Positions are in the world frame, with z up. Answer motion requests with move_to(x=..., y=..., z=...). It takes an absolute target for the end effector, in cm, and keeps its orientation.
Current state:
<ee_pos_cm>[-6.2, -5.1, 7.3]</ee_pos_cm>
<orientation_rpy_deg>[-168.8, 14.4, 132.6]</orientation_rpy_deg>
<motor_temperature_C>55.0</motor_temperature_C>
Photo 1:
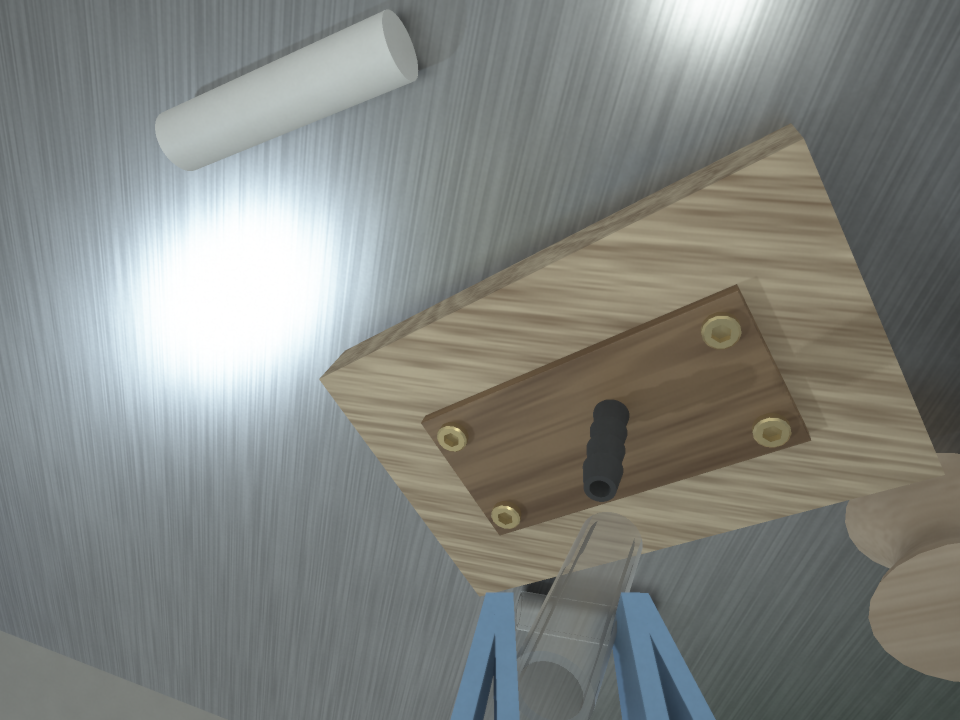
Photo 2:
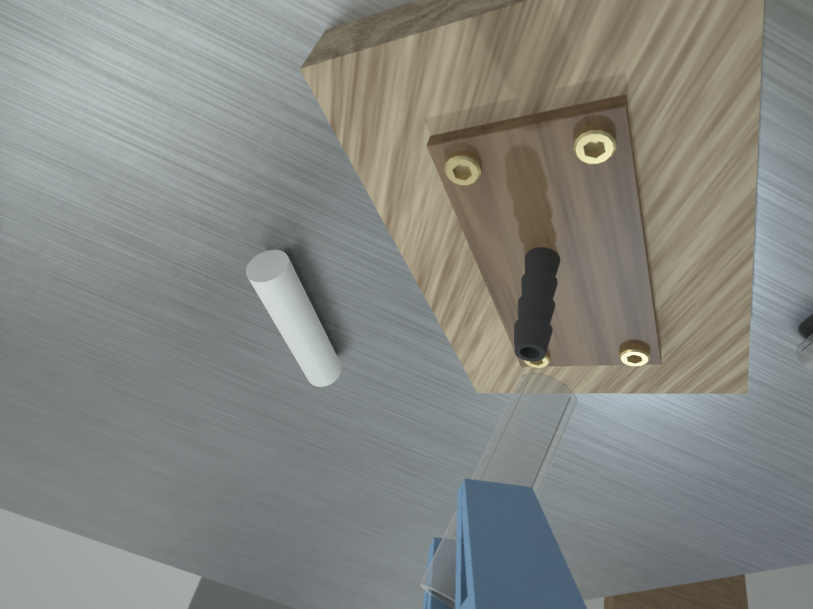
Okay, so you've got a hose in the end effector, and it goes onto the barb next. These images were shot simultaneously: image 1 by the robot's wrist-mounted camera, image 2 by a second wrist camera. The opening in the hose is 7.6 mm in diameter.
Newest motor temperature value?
55.0 C
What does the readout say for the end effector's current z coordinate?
7.3 cm
